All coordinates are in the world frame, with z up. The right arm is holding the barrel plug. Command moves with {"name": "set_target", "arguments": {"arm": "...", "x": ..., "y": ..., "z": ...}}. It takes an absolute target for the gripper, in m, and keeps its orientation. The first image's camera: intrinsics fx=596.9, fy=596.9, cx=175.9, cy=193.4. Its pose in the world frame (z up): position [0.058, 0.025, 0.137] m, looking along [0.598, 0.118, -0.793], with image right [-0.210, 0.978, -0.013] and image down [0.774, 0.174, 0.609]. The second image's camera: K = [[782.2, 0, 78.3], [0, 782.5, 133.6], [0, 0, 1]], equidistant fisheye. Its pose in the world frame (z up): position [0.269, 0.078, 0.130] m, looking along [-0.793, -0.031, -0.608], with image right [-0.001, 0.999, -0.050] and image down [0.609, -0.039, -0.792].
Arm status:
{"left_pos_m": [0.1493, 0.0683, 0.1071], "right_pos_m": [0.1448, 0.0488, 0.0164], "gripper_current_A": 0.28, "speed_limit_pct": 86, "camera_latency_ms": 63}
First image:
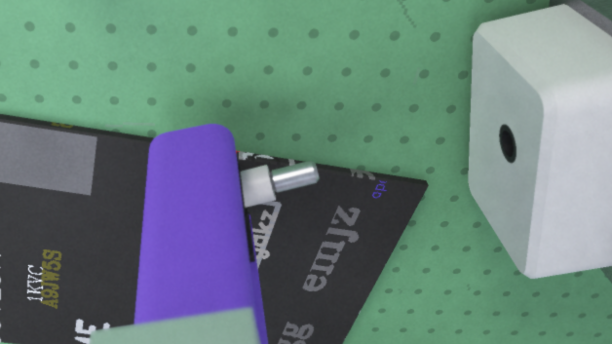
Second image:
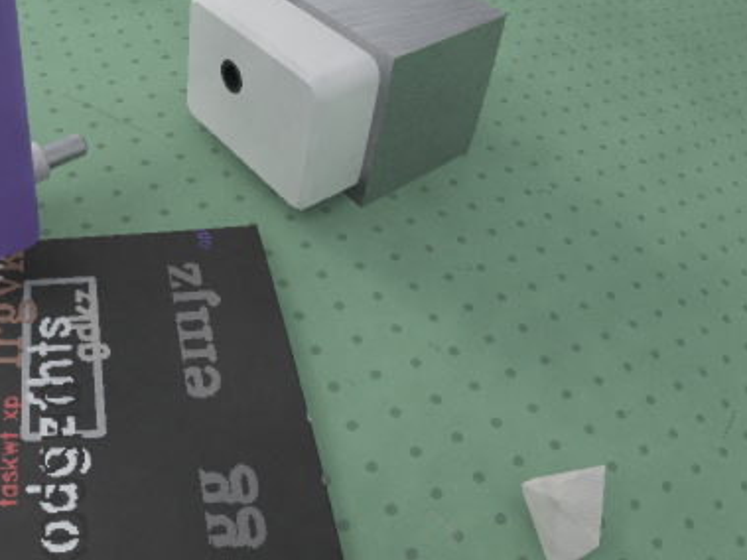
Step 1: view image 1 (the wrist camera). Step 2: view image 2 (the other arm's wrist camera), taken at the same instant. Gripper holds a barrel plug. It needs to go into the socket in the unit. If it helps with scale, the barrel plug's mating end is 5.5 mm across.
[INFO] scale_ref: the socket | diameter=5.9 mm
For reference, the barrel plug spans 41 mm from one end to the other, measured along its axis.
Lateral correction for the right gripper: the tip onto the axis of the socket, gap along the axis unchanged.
{"name": "set_target", "arguments": {"arm": "right", "x": 0.1448, "y": 0.0488, "z": 0.0205}}
